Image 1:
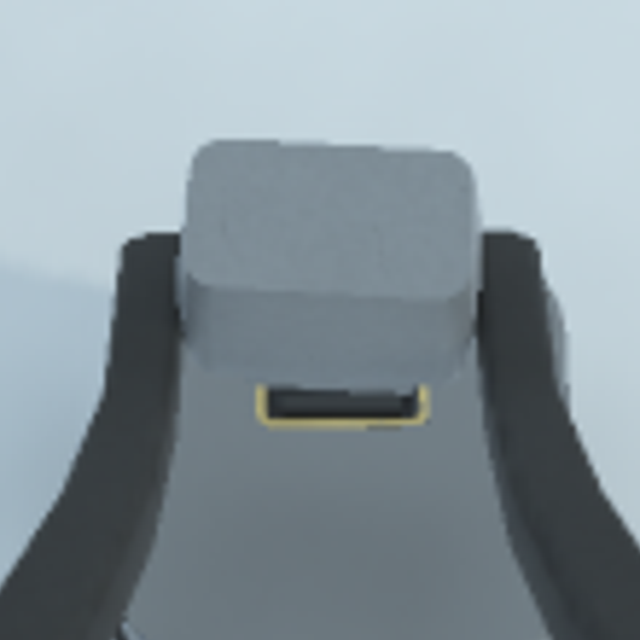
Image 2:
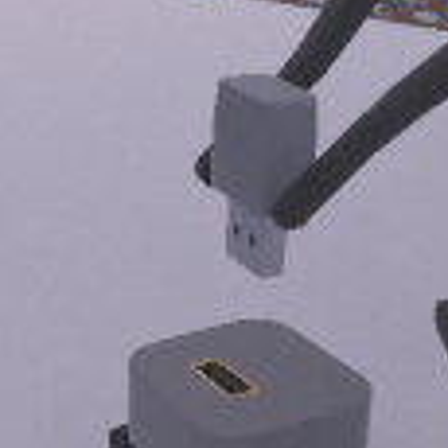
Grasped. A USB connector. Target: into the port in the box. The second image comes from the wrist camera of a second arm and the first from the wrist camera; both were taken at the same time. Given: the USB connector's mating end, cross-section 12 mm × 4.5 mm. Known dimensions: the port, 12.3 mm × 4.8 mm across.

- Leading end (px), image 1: (330,360)
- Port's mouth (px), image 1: (342,389)
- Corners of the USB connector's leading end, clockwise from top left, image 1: (247,325), (416,335), (413,396), (243,385)
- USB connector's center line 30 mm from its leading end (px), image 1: (329,219)
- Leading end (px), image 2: (253,264)
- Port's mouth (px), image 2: (223,378)
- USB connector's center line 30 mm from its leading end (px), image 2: (266,89)
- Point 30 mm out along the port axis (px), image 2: (229,219)
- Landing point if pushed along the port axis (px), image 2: (248,374)
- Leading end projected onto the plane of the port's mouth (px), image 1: (330,443)

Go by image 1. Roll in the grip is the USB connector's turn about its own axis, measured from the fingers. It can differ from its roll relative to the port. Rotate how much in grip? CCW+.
+4°

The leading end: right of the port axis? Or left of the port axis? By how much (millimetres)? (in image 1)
Left, 0.9 mm

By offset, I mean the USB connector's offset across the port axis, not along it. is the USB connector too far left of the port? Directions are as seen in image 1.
yes

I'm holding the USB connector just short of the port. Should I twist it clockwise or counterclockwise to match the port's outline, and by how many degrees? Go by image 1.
Counterclockwise, 4 degrees.

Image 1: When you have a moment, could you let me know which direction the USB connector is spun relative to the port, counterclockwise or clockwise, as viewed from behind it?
Clockwise

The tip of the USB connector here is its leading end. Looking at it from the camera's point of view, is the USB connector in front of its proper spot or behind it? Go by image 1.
front

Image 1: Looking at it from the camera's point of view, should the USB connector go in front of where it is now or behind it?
behind

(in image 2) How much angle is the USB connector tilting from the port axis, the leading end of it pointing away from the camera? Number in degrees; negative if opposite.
-1
